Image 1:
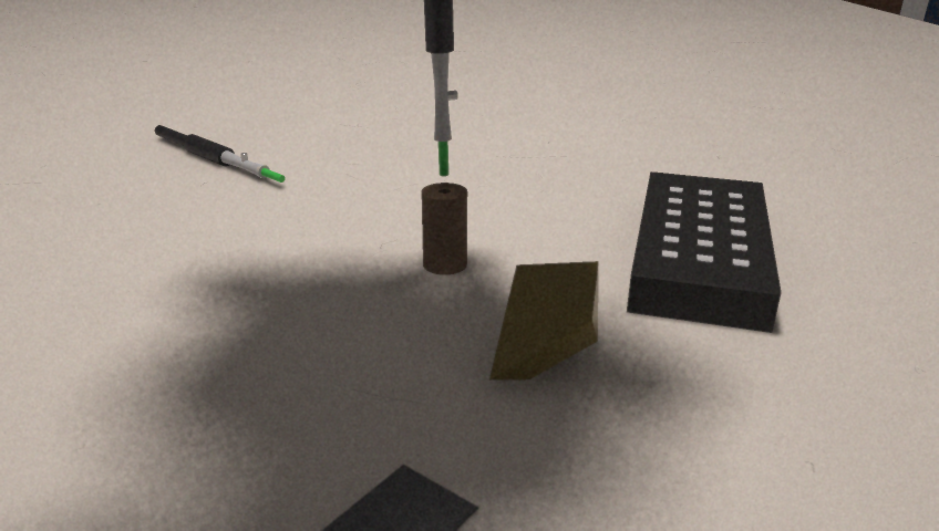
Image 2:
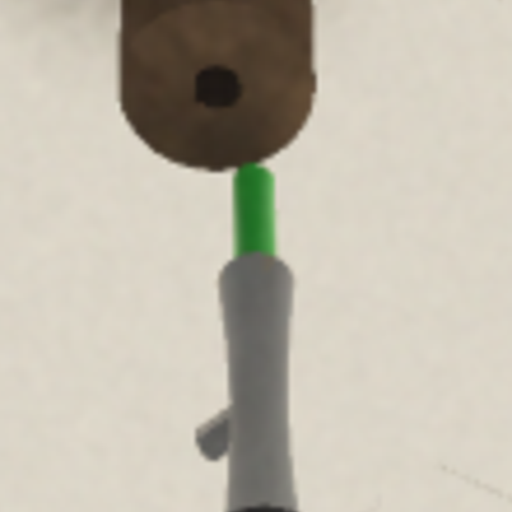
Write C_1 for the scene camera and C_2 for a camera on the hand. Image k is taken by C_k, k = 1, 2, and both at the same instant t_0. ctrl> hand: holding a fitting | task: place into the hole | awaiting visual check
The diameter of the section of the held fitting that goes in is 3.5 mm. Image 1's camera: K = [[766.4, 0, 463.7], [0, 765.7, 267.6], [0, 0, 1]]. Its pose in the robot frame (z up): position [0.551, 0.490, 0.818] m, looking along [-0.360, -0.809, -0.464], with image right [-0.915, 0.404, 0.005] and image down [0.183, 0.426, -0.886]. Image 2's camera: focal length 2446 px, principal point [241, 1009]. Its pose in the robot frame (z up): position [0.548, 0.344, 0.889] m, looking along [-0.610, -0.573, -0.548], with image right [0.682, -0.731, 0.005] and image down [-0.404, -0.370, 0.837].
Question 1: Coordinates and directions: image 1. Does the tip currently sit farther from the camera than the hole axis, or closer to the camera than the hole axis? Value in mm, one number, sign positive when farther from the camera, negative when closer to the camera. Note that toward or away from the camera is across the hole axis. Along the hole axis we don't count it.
6.9
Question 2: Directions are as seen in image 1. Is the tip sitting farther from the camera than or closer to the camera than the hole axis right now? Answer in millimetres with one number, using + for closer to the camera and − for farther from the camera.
-6.9
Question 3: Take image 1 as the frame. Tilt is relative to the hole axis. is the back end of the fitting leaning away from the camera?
no
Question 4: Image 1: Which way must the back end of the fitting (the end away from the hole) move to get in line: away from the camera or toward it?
Away from the camera
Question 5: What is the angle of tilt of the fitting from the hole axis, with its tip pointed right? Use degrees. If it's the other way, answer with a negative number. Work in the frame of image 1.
1.4
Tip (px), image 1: [444, 174]
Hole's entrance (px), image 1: [444, 191]
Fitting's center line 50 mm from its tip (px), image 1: [439, 30]
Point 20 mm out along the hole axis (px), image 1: [444, 135]
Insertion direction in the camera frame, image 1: [-0.01, 0.89, 0.46]
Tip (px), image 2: [253, 180]
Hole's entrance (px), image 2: [216, 89]
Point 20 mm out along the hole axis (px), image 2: [216, 253]
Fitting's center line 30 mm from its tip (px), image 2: [259, 425]
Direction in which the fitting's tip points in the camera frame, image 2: [-0.01, -0.81, 0.58]
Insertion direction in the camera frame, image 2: [-0.01, -0.84, 0.55]
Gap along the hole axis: 3.5 mm
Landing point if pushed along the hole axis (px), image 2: [253, 153]
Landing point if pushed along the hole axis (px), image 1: [444, 183]
